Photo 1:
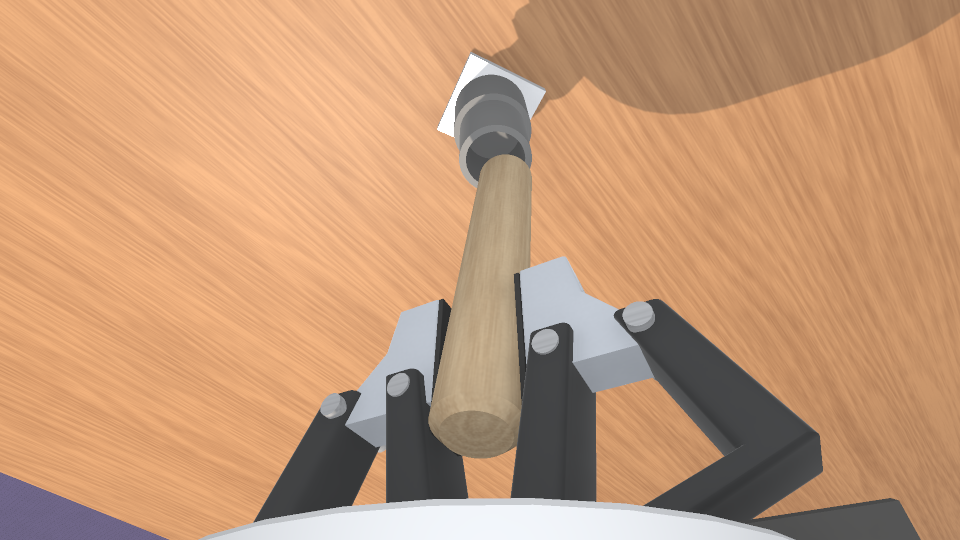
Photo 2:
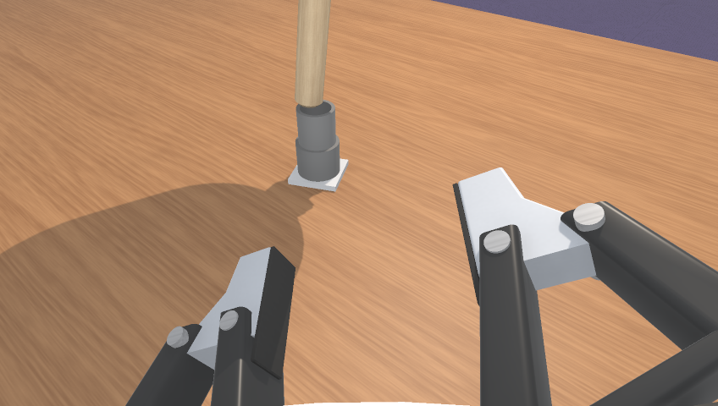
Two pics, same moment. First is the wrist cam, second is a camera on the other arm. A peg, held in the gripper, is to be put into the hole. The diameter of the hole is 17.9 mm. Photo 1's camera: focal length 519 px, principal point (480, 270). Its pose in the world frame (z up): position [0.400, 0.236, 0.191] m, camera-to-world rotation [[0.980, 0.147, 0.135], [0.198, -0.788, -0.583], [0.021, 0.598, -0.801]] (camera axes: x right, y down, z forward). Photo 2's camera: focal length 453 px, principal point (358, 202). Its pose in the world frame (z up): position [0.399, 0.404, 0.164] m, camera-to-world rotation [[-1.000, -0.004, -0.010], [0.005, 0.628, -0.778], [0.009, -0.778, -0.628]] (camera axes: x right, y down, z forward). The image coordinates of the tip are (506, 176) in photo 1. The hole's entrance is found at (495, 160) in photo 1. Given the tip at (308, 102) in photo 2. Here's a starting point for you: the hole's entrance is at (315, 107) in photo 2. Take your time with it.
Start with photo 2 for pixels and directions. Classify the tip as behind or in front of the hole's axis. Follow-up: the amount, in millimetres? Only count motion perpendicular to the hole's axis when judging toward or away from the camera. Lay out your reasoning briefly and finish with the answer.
Photo 2: tip at (308, 102), hole at (315, 107)
Photo 1: tip at (506, 176), hole at (495, 160)
Let g be the gap along the axis, d the offset away from photo 2's camera, and s the offset to the right in photo 2
s ≈ -3.7 mm
In photo 2 it looks 2.8 mm out along the axis: 0.89 g + 0.45 d = 2.8
In photo 1 it looks 5.2 mm out along the axis: 0.42 g + 0.89 d - 0.19 s = 5.2
Solving: g = 0.8 mm, d = 4.7 mm
Answer: Behind, 4.7 mm
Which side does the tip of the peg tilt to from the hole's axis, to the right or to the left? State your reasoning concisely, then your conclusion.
Tip at (308, 102)
50 mm back along its center line: (314, 11)
If it were straight, that would be at (302, 11)
The difference has a component of 11.4 px to the right
At about 2.01 px/mm, that's 11.4 / 2.01 = 5.7 mm
Its tail end leans asin(5.7 / 50) = 7° that way, so its tip points to the left
Answer: Left
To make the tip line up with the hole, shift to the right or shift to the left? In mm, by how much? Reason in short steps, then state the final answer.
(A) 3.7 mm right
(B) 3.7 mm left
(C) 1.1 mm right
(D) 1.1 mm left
Tip at (308, 102), hole at (315, 107)
Gap along the axis ≈ 0.8 mm
Pushed straight in, it lands at (308, 104)
Its miss has a component of 6.6 px to the left
Scale that way ≈ 1.78 px/mm
Offset = 6.6 / 1.78 = 3.7 mm
Answer: A
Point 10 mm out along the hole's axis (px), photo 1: (497, 175)
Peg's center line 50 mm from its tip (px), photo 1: (495, 270)
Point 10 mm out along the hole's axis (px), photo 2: (314, 91)
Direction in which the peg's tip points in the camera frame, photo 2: [-0.12, 0.77, 0.63]
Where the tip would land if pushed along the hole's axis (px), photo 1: (505, 175)
